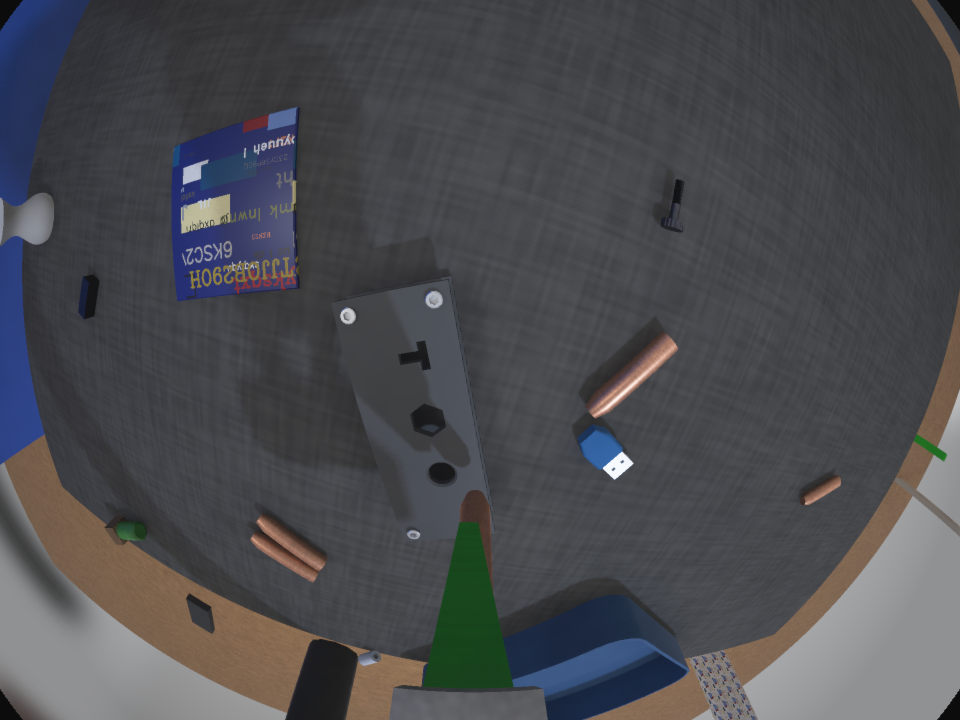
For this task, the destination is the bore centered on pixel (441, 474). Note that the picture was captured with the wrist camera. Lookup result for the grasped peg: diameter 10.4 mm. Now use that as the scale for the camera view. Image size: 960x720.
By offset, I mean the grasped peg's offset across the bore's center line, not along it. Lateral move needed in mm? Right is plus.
-13.1 mm
